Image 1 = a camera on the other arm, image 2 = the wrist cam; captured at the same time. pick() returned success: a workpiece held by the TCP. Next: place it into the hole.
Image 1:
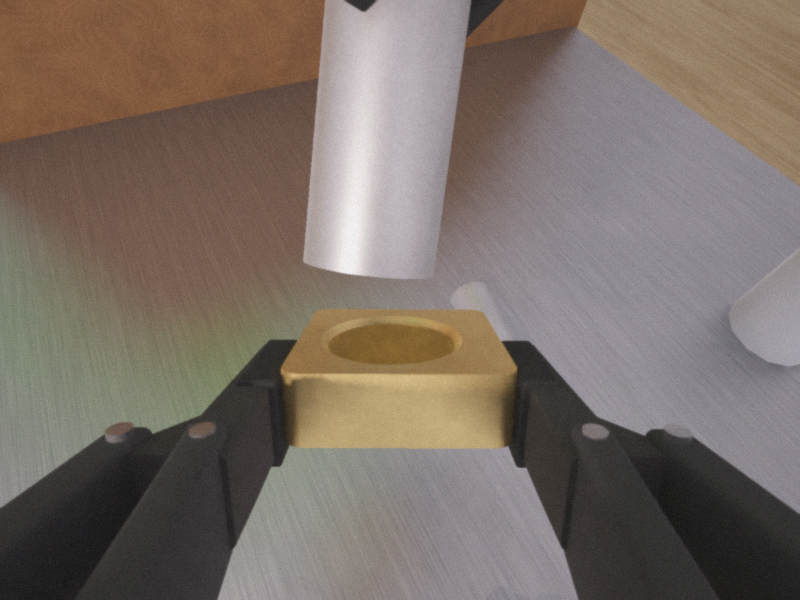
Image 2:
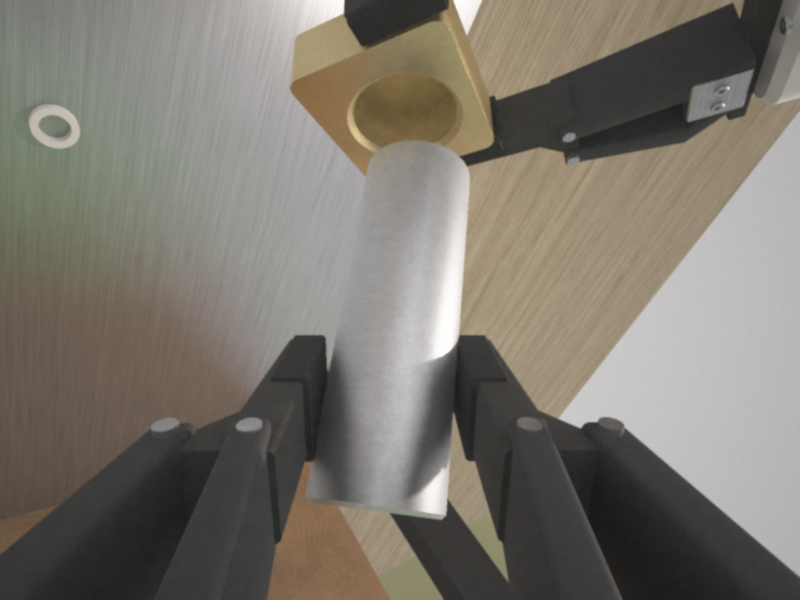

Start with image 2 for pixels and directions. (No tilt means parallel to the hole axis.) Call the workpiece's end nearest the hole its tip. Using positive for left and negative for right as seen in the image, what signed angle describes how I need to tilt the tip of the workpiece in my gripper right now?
7°

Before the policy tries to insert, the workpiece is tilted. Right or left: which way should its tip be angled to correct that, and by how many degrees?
Left, 7 degrees

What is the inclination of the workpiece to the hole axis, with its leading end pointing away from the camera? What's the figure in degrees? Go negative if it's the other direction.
4

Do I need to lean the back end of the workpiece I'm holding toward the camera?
No.

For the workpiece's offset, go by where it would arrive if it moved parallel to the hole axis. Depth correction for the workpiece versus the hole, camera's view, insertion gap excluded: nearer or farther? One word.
nearer

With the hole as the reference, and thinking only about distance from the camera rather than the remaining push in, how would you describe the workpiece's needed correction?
Closer to the camera

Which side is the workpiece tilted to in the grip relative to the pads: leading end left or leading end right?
Right
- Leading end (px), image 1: (369, 267)
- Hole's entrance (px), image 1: (391, 336)
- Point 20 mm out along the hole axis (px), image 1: (391, 268)
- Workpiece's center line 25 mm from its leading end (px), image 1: (379, 173)
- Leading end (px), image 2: (418, 178)
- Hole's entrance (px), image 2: (405, 120)
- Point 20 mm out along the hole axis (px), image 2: (406, 168)
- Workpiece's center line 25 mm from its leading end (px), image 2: (410, 239)
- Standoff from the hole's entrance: 20.6 mm
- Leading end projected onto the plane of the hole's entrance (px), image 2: (416, 130)
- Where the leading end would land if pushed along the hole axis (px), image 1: (370, 338)

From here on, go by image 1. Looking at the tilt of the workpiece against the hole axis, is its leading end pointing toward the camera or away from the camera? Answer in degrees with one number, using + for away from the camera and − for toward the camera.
-5
